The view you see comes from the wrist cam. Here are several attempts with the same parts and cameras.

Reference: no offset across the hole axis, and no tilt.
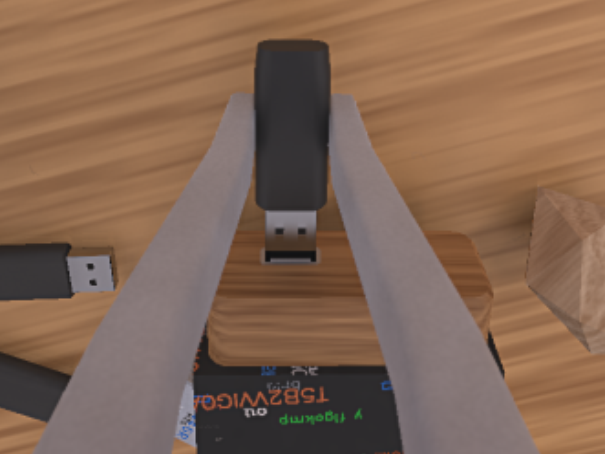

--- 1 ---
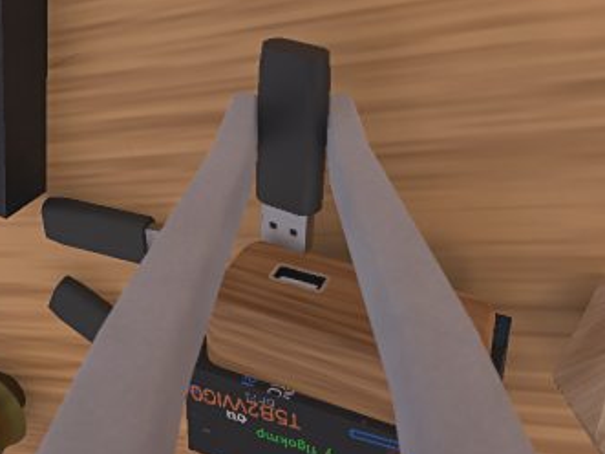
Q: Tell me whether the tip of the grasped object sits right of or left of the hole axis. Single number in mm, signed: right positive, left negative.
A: -3.2

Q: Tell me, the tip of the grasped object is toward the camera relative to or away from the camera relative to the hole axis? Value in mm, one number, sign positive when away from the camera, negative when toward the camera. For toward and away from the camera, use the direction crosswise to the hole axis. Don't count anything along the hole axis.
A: 1.5
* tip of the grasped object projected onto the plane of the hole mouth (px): (286, 273)
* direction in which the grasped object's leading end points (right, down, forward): [-0.06, 0.91, 0.40]

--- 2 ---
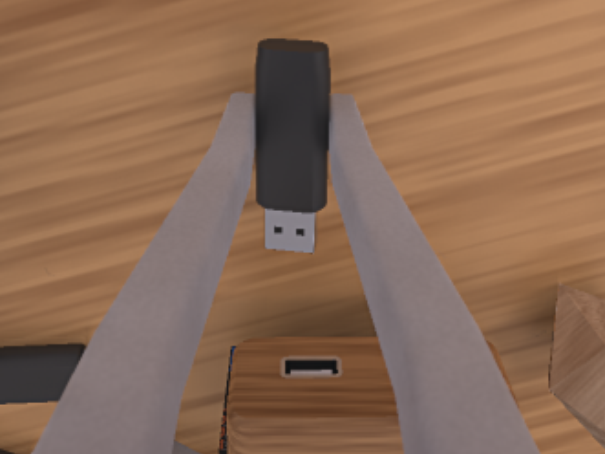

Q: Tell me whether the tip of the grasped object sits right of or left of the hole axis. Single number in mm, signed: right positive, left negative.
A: -5.3

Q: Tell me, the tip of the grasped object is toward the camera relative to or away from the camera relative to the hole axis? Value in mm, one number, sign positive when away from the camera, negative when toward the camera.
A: 11.1
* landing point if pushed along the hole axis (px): (289, 335)
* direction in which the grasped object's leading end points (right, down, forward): [-0.03, 0.93, 0.36]

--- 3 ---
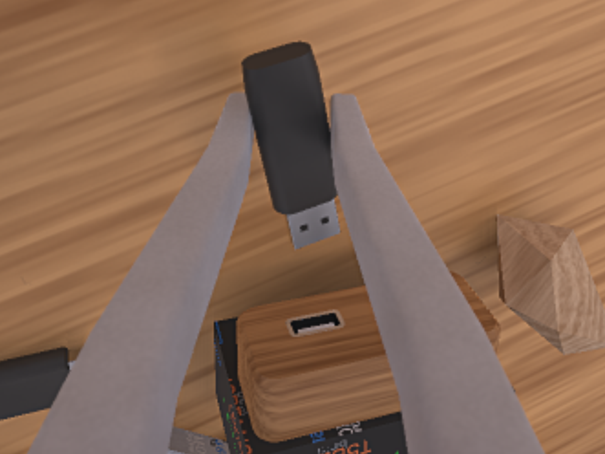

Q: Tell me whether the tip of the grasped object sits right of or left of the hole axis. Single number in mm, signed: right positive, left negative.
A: -0.5

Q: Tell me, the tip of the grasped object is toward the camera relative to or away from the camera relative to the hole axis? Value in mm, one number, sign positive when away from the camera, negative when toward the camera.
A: 1.8
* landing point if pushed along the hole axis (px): (313, 318)
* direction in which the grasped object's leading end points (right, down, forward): [0.15, 0.86, 0.48]

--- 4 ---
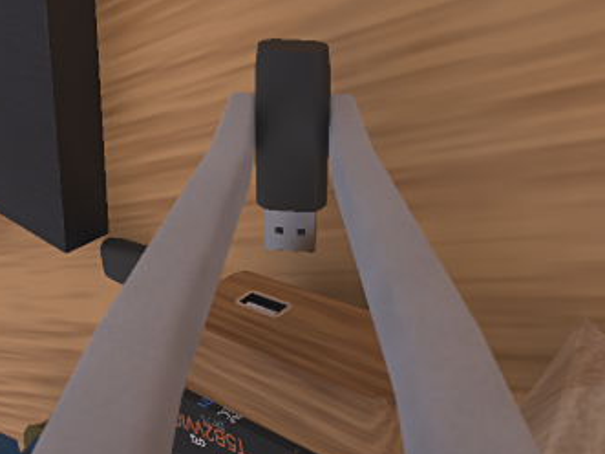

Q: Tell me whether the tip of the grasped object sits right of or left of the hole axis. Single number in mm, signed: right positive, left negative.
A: 8.1

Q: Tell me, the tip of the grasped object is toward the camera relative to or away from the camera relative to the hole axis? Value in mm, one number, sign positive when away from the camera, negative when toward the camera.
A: -2.7
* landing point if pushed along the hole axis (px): (296, 305)
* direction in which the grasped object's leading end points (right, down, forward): [-0.03, 0.93, 0.36]

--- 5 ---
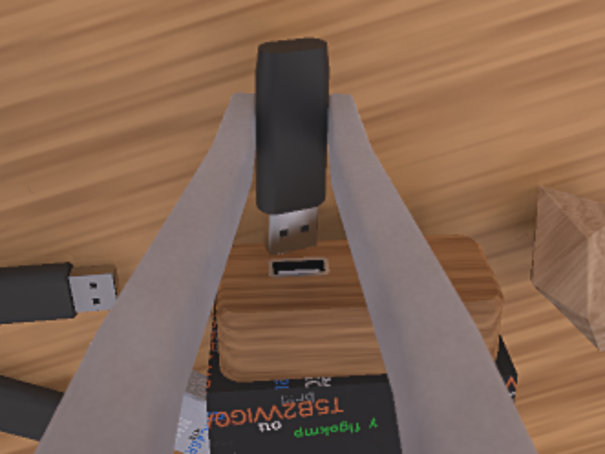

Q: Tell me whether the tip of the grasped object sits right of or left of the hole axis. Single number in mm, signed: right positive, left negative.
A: -1.8

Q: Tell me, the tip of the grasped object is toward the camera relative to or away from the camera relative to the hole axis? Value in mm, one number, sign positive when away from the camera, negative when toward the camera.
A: 1.9
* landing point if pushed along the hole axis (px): (291, 262)
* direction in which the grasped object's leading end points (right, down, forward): [-0.03, 0.93, 0.36]

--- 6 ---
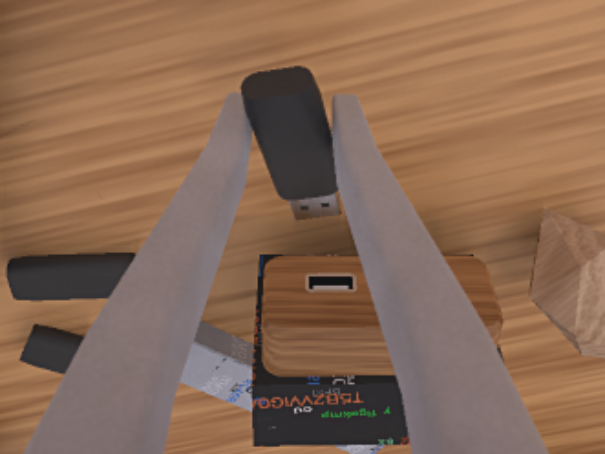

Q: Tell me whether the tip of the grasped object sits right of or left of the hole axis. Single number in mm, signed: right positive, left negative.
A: -4.3

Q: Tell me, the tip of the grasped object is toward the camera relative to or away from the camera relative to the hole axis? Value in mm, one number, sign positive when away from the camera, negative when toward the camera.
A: -3.0
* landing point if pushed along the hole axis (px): (315, 290)
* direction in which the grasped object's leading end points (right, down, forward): [0.16, 0.66, 0.73]

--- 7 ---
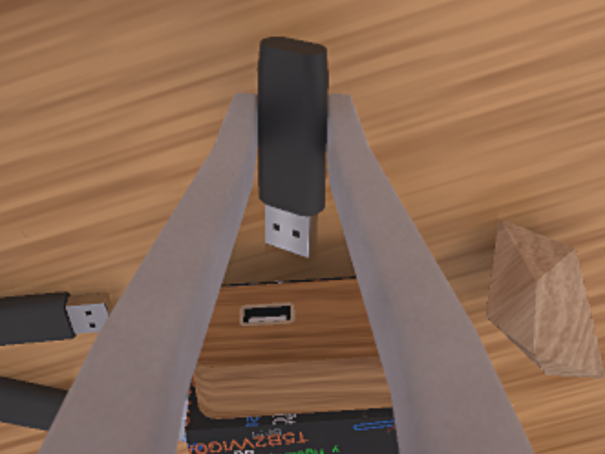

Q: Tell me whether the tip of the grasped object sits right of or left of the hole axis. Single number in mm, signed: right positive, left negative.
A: 7.2

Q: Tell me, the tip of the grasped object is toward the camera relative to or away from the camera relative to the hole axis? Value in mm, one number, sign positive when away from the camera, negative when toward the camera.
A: -4.8
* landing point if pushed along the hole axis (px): (295, 325)
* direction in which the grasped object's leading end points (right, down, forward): [-0.03, 0.93, 0.36]
